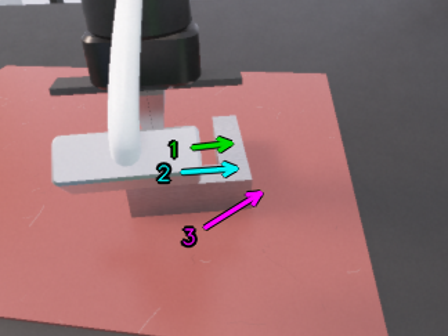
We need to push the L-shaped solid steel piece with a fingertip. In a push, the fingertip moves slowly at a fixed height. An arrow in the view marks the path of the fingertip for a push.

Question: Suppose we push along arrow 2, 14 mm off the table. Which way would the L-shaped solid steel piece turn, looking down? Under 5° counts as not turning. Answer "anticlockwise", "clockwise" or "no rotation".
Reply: no rotation
